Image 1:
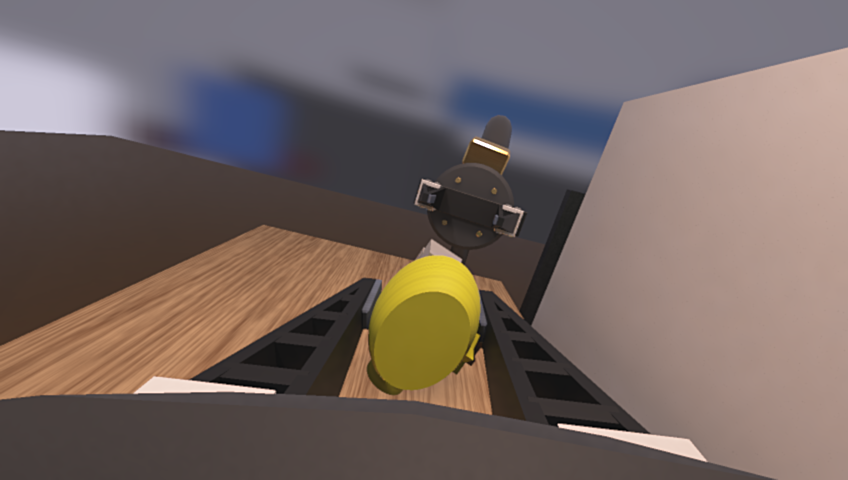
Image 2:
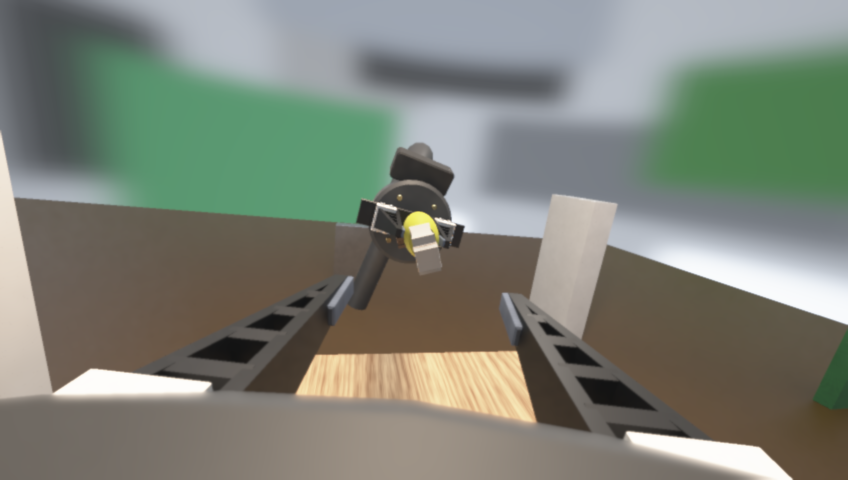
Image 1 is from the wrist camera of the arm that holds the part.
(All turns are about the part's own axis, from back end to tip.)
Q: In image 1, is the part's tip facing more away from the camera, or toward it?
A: away

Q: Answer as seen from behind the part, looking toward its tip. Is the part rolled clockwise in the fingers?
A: yes

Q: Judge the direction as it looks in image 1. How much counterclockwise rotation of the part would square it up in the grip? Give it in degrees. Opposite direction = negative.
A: 28

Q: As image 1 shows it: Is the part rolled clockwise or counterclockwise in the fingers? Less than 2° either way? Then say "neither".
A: clockwise

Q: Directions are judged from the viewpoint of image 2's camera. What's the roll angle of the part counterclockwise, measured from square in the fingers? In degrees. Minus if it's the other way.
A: 28
